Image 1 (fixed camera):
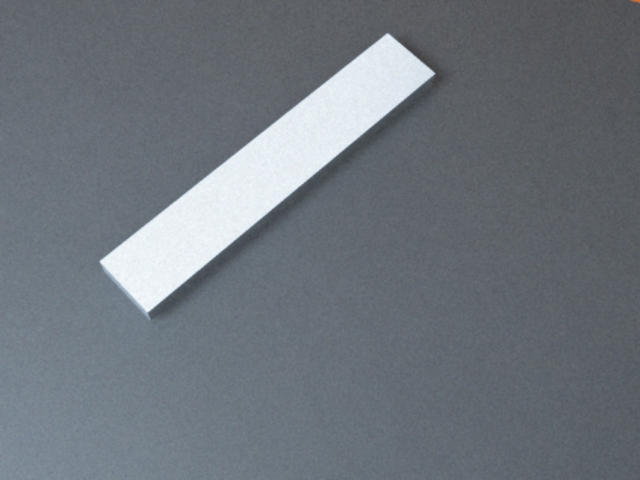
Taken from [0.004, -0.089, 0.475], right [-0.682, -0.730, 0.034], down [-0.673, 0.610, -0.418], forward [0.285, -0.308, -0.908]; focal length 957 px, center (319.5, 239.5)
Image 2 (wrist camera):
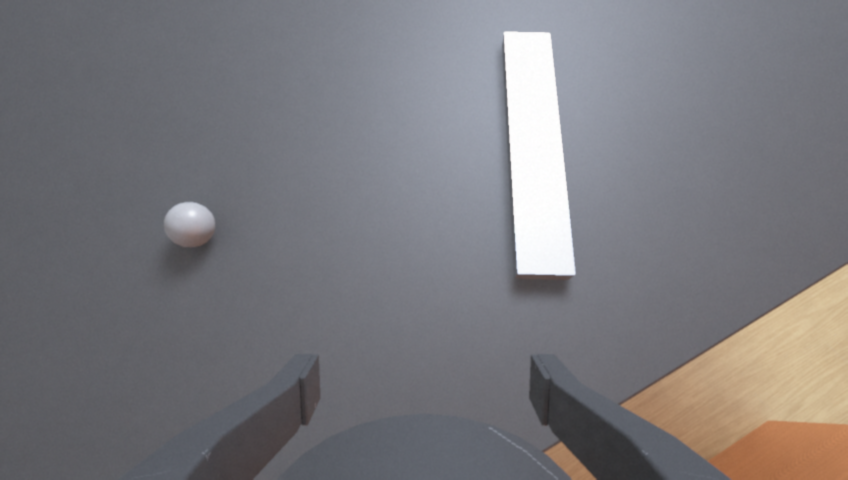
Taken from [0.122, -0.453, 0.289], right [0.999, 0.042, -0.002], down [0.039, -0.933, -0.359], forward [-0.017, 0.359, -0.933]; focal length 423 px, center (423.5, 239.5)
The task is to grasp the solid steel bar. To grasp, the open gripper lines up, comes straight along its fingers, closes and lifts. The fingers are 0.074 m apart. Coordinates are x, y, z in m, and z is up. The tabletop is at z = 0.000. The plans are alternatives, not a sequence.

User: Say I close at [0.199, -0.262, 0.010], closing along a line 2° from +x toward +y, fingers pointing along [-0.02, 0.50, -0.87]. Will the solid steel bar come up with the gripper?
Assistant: Yes

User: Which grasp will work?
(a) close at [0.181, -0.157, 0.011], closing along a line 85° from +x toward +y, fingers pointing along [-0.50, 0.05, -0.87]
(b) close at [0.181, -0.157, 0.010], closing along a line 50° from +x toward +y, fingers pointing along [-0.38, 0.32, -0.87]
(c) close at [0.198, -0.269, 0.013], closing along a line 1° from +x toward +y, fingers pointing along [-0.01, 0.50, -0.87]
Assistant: (c)
